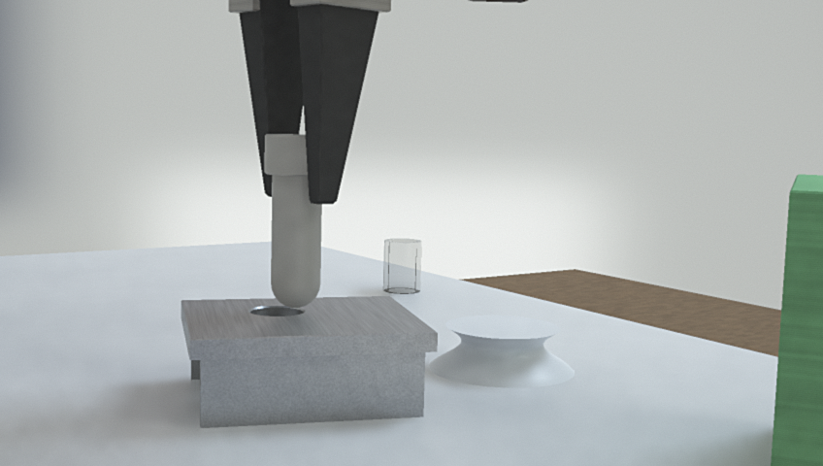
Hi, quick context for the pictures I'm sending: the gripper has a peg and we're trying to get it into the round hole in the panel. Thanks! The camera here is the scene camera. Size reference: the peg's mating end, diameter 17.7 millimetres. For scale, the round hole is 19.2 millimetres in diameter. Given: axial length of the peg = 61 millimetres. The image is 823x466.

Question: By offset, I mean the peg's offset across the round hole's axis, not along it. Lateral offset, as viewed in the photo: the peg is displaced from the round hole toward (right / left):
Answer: Right
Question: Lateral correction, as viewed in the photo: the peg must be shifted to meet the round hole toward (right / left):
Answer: Left
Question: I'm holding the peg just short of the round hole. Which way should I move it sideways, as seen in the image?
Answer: Left.
